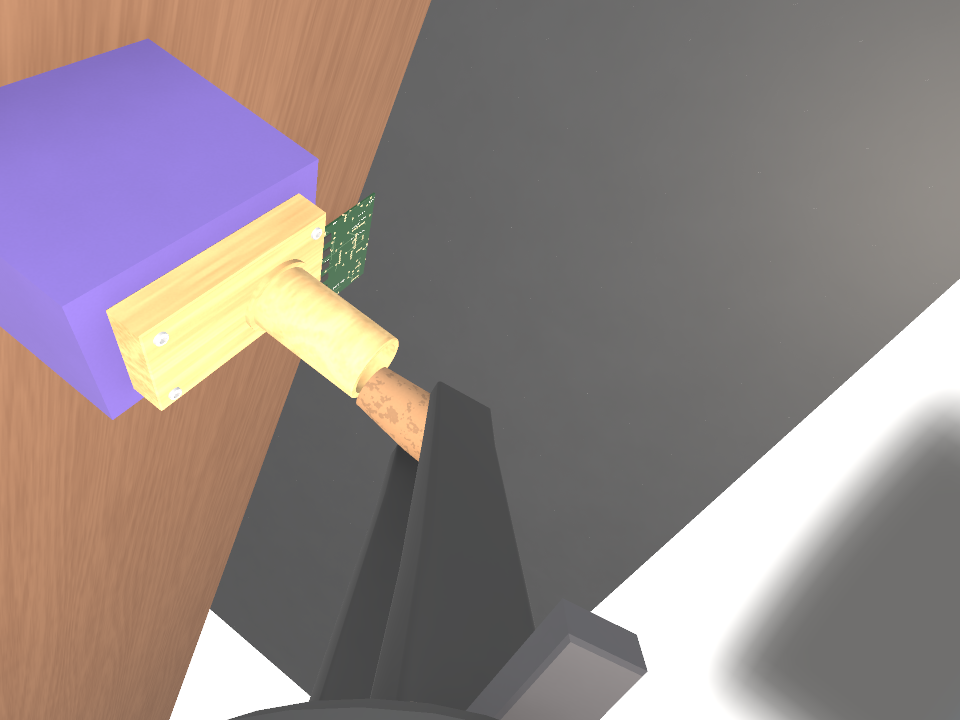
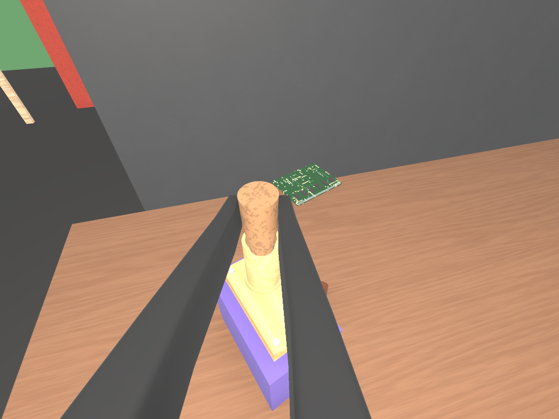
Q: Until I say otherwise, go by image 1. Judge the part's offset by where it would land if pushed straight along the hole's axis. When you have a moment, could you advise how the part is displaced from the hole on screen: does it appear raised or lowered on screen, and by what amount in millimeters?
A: Lowered, 5.3 mm

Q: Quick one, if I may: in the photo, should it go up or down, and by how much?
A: Up, 5.3 mm

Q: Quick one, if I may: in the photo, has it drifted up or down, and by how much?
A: Down, 5.3 mm

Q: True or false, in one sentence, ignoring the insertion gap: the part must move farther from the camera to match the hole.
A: True, it must move farther from the camera.

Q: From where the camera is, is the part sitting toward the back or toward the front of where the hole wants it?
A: front
